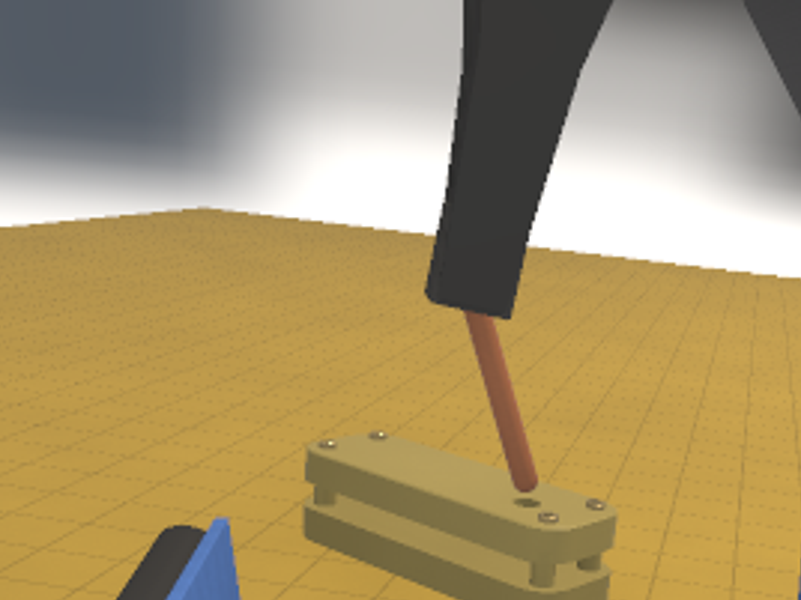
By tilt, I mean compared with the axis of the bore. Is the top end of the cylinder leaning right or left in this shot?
Left.
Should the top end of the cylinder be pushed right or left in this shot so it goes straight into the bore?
Right.
